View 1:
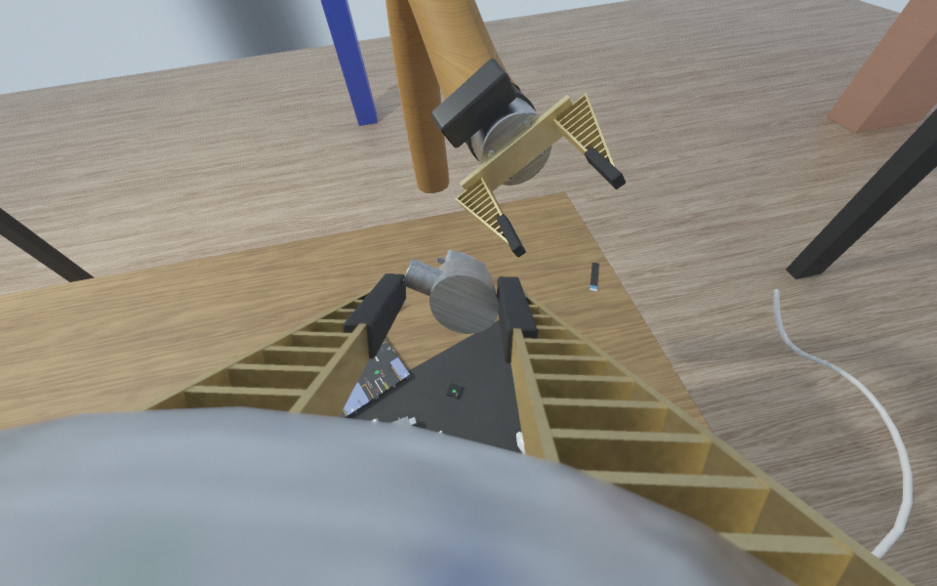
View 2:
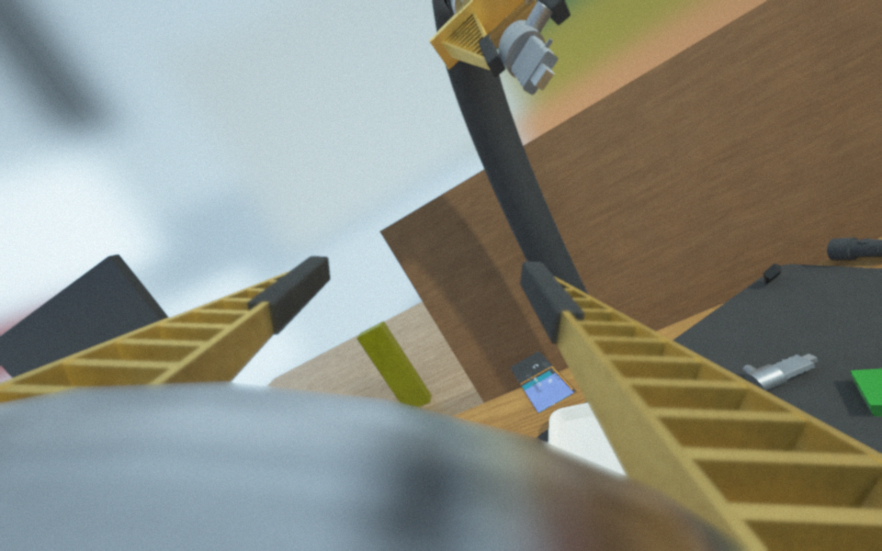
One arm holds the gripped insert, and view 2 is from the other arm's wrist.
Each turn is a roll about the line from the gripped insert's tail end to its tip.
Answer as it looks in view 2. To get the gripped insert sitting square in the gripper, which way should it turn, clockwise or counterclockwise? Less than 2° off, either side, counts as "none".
Clockwise
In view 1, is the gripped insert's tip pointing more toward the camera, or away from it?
Away
